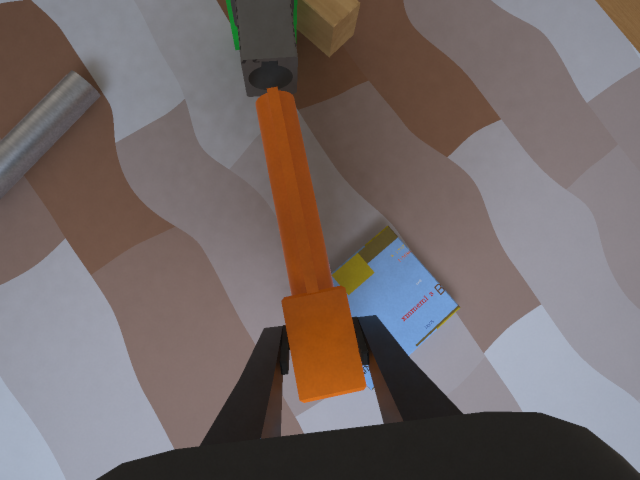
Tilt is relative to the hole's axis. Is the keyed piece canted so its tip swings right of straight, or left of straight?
Left
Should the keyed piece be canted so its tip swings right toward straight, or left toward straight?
Right
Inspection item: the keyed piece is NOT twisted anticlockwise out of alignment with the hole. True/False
False
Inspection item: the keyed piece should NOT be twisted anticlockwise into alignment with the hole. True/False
True
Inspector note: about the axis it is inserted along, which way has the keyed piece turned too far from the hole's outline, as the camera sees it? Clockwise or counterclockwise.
counterclockwise
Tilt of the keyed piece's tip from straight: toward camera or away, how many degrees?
Away, 2.0°
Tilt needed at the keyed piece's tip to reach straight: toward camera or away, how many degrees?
Toward, 2.0°
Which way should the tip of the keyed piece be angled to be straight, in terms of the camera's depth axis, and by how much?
Toward the camera, 2.0°
